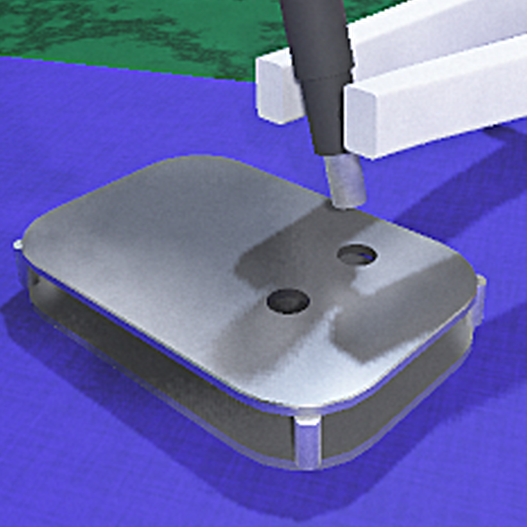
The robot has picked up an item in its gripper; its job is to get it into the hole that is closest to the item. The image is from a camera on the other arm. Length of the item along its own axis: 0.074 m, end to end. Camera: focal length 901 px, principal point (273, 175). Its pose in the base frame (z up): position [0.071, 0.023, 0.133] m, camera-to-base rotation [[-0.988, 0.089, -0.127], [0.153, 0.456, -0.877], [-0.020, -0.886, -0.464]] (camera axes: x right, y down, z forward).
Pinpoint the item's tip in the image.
(350, 202)
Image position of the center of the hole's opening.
(356, 254)
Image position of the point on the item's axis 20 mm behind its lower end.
(334, 122)
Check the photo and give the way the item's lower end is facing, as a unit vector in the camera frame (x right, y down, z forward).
[0.21, 0.94, 0.29]
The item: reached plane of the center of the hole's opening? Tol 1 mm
No
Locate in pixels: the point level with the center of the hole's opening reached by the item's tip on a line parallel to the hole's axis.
(349, 240)
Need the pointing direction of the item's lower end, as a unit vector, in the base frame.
[-0.16, 0.21, -0.97]
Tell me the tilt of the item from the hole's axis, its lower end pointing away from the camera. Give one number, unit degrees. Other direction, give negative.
-10
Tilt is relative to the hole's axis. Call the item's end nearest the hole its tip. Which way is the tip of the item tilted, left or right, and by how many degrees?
Right, 12 degrees
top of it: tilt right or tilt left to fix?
right
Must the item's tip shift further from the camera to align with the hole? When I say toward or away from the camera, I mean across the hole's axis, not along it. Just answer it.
No
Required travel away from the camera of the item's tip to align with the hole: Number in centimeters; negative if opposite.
-0.6
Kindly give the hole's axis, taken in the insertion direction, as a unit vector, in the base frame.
[0.00, 0.00, -1.00]
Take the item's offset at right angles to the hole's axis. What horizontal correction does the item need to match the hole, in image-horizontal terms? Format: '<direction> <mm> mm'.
right 2 mm
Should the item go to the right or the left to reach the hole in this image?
The right
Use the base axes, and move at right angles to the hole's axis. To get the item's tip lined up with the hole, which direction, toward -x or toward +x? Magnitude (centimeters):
0.0 cm
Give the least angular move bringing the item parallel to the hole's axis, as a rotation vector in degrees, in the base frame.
[-12, -9, 0]
